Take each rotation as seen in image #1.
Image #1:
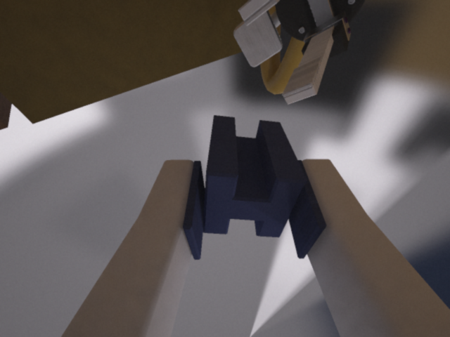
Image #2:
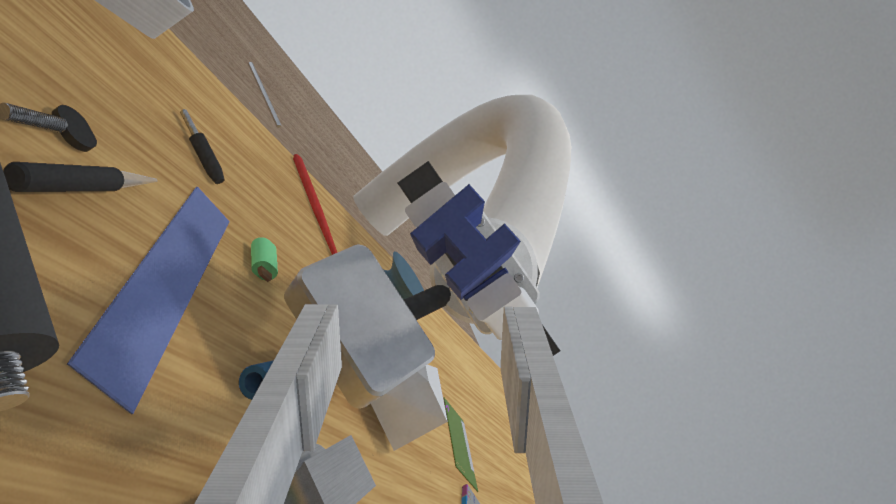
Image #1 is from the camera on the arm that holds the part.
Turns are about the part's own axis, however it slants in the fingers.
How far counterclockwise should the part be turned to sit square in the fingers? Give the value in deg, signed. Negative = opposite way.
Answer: 7

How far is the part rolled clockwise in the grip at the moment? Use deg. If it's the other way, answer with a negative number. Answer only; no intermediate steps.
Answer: 7
